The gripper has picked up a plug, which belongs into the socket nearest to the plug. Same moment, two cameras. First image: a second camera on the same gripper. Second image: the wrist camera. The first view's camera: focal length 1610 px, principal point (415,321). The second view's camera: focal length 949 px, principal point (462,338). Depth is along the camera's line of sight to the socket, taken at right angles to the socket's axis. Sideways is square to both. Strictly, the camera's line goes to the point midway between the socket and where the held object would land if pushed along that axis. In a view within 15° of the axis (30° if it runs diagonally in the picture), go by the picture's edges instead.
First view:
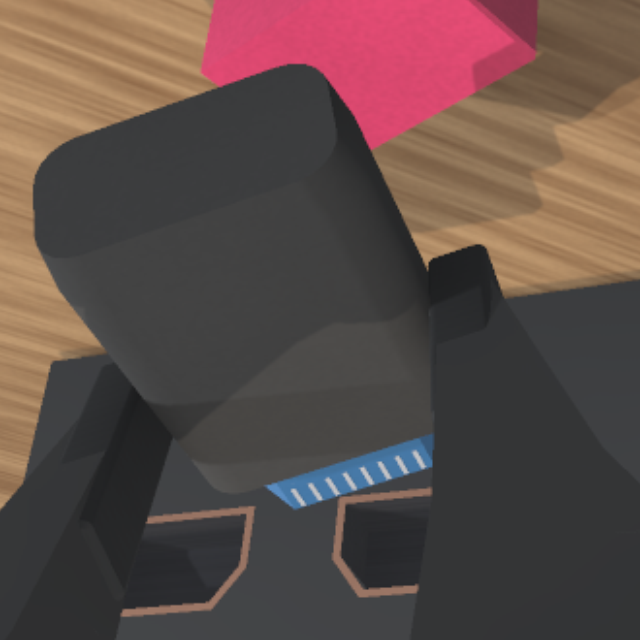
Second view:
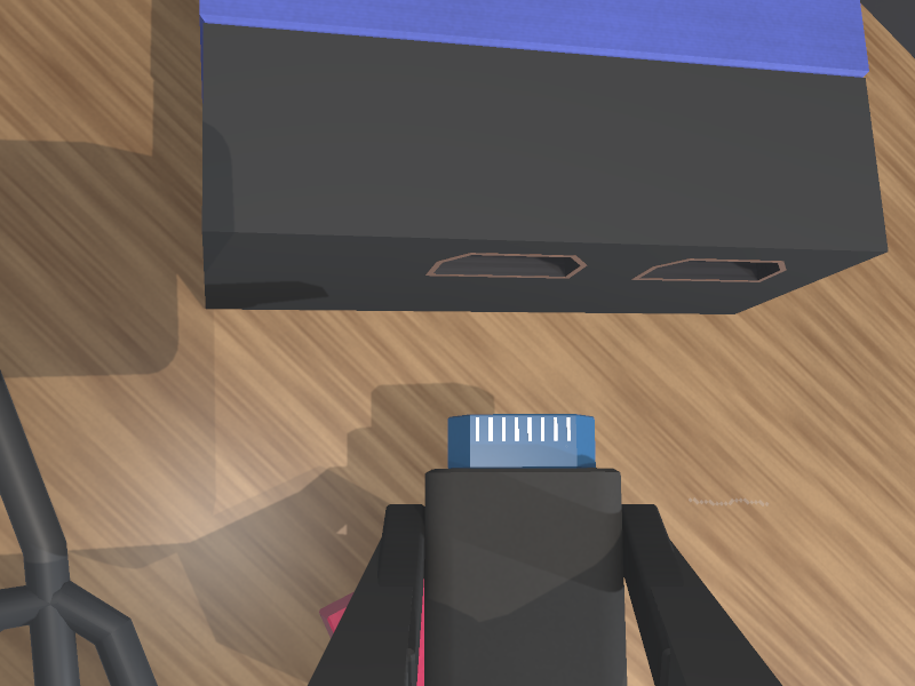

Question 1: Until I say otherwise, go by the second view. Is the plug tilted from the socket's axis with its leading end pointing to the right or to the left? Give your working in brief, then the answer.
Leading end at (520,417)
30 mm back along its center line: (523,616)
If it were straight, that would be at (531,616)
The difference has a component of 8.4 px to the left
At about 6.66 px/mm, that's 8.4 / 6.66 = 1.3 mm
Its back end leans asin(1.3 / 30) = 2° that way, so its leading end points to the right
Final answer: right
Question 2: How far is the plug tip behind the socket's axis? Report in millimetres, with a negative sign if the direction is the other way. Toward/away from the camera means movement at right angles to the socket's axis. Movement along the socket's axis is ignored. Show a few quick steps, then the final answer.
The second view: leading end at (520,417), socket at (510,266)
The first view: leading end at (357,445), socket at (430,538)
Let g be the gap along the axis, d the offset away from the second view's camera, and s the offset to the right in the second view
s ≈ 0.2 mm
In the second view it looks 23.5 mm out along the axis: 0.97 g + 0.25 d = 23.5
In the first view it looks 12.8 mm out along the axis: 0.55 g + 0.8 d + 0.25 s = 12.8
Solving: g = 24.5 mm, d = -0.9 mm
Final answer: -0.9
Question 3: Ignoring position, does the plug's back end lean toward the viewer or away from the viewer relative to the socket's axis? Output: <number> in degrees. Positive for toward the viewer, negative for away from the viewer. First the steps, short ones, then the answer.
Leading end at (520,417)
30 mm back along its center line: (523,616)
If it were straight, that would be at (531,616)
The difference has a component of 0.3 px away from the viewer
At about 0.72 px/mm, that's 0.3 / 0.72 = 0.4 mm
Its back end leans asin(0.4 / 30) = 1° that way, so its leading end points toward the viewer
Final answer: -1
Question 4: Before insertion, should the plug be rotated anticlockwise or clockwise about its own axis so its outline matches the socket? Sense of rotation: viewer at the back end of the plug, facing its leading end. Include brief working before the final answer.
Across its leading end, its midline runs from (447,417) to (593,416)
Matched to the socket, that would run from (449,415) to (588,418)
So it's rolled about 14° anticlockwise
Final answer: clockwise
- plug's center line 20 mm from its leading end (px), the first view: (293,341)
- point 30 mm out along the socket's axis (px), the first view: (340,413)
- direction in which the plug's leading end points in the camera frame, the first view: [0.29, 0.58, 0.76]
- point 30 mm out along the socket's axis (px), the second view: (521,452)
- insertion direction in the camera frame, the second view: [-0.04, -0.98, 0.18]
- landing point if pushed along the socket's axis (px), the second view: (512,264)
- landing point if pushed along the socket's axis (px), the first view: (429,545)
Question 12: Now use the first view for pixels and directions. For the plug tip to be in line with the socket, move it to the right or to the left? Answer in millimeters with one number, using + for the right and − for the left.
0.5
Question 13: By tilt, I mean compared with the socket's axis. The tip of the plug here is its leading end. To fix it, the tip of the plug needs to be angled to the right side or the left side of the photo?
It needs to be angled to the right side.
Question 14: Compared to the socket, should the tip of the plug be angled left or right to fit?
Right.
